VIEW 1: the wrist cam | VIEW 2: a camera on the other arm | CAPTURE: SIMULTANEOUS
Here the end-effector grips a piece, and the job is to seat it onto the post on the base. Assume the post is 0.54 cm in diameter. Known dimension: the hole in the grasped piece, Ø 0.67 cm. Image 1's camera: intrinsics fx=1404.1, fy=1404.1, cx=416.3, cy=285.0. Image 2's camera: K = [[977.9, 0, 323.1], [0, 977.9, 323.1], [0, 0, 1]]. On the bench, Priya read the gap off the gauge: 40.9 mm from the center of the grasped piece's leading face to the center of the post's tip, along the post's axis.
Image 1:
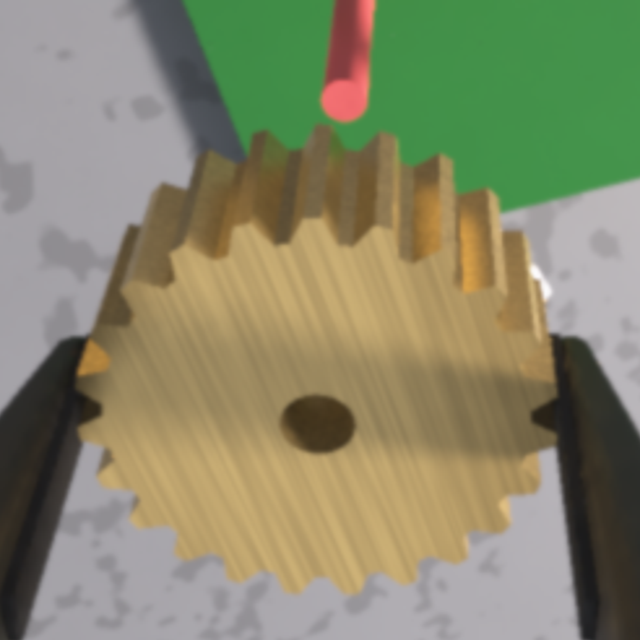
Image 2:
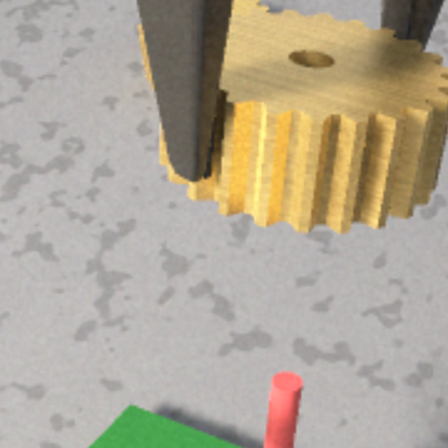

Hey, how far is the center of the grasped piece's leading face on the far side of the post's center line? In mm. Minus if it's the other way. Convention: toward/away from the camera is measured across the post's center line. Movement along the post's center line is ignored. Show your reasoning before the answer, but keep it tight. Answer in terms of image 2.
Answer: Image 2: leading end at [299, 162], post at [287, 381]
Image 1: leading end at [327, 318], post at [344, 100]
Let g be the gap along the axis, d the offset away from image 2's camera, and s the offset to the right in image 2
s ≈ -2.6 mm
In image 2 it looks 33.0 mm out along the axis: 0.78 g + 0.63 d + 0.01 s = 33.0
In image 1 it looks 0.4 mm across the axis (right is positive): -0.73 d - 0.69 s = 0.4
Solving: g = 40.8 mm, d = 1.9 mm
So: +1.9
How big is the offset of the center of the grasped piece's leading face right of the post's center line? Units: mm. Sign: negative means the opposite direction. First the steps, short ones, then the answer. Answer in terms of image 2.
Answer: Leading end at [299, 162], post at [287, 381]
Gap along the axis ≈ 40.9 mm
Pushed straight on, it lands at [273, 372]
Its miss has a component of 14.9 px left
Scale that way ≈ 5.73 px/mm
Offset = 14.9 / 5.73 = 2.6 mm
So: -2.6
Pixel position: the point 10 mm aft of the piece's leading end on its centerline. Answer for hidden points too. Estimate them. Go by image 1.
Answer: [321, 381]
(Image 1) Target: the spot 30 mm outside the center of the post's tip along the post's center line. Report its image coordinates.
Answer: [331, 231]
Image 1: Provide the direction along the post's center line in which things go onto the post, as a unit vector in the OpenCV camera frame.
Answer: [0.00, -0.55, 0.83]
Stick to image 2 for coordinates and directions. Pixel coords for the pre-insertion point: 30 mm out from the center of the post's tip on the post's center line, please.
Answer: [307, 232]
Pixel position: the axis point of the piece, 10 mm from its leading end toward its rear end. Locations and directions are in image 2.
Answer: [306, 100]
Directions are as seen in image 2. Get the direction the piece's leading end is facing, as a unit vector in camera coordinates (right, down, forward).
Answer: [-0.12, 0.81, 0.58]
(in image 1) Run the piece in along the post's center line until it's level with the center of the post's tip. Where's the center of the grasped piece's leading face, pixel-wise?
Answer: [345, 124]
